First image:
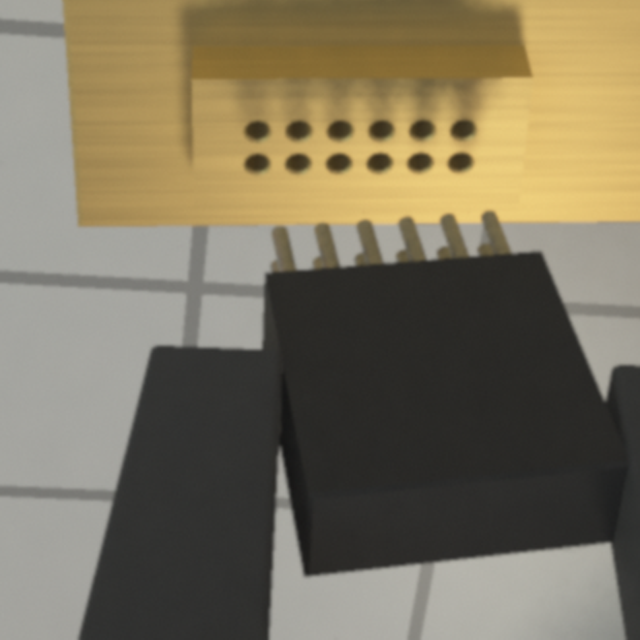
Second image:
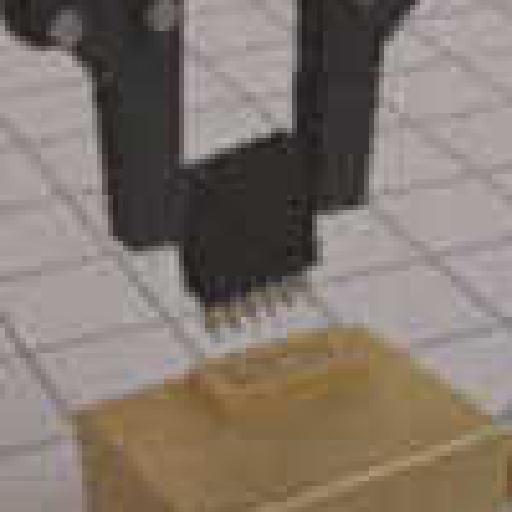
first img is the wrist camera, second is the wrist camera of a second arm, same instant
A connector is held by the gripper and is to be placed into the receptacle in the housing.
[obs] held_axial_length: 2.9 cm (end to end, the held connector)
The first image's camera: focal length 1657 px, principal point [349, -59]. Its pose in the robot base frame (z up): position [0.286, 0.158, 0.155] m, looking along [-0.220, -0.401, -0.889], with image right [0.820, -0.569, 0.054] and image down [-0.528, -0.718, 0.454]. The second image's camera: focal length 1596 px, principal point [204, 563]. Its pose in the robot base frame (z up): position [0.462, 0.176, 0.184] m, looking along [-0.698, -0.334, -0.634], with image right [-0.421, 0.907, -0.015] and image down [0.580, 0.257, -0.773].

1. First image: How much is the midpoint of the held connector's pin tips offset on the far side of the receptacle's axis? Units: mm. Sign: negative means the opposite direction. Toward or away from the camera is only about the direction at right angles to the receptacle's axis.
+3.8

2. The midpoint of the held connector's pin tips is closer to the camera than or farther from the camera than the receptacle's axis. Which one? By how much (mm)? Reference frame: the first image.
farther, 3.8 mm

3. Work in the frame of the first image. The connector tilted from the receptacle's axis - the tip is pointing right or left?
left

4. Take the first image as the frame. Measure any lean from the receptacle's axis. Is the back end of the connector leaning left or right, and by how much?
Right, 7°

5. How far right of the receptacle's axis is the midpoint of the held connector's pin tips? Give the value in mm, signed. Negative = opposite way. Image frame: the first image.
+1.2

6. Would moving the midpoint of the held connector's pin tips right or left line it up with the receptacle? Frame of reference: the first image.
left

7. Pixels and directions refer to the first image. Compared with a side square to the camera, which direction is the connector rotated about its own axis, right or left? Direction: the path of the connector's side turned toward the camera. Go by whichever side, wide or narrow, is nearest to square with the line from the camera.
right

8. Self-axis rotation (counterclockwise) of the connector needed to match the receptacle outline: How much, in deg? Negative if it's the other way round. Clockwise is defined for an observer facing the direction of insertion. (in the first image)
+1

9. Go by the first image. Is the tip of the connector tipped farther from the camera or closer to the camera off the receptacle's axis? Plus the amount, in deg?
0°
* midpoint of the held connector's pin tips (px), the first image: [384, 241]
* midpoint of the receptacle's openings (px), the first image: [360, 147]
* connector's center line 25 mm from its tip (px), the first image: [453, 473]
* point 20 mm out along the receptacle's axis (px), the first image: [375, 313]
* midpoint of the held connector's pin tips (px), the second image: [258, 315]
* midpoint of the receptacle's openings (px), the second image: [278, 362]
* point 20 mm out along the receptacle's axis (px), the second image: [275, 254]
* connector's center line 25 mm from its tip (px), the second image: [238, 181]
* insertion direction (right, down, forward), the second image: [0.05, 0.81, 0.58]
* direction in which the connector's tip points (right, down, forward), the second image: [0.15, 0.75, 0.64]
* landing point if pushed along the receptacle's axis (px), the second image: [259, 356]
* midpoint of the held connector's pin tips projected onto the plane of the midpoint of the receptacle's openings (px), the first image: [377, 180]

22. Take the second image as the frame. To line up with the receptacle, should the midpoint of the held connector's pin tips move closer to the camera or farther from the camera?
closer

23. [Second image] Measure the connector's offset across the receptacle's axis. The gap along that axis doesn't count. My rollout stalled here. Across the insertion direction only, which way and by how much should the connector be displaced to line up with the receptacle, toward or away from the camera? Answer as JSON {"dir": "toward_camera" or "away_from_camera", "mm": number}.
{"dir": "toward_camera", "mm": 2.3}
